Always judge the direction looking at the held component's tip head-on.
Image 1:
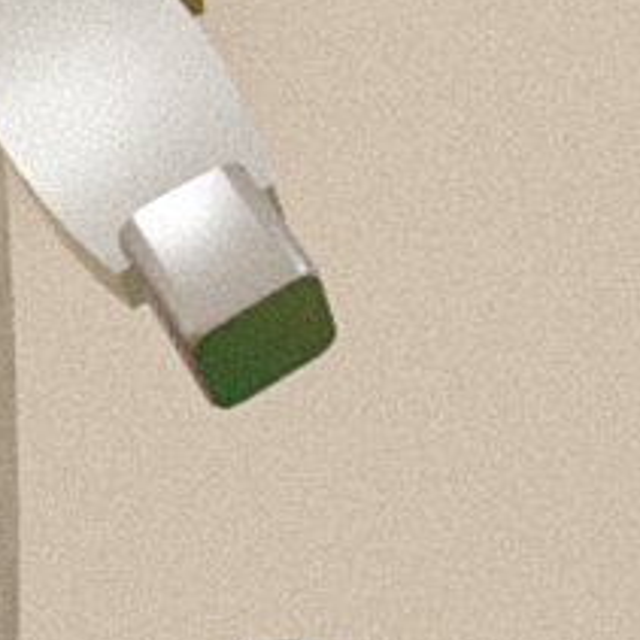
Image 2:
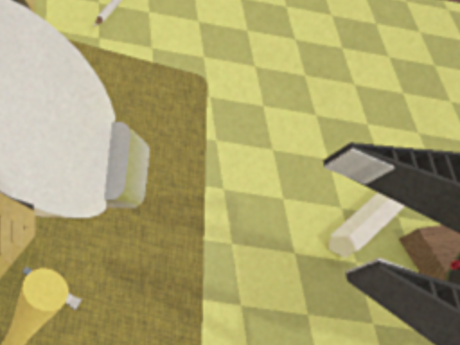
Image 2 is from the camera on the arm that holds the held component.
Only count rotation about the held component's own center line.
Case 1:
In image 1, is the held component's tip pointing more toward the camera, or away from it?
Toward

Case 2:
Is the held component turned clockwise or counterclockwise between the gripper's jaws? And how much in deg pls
7 degrees counterclockwise

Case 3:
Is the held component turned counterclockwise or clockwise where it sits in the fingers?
Counterclockwise
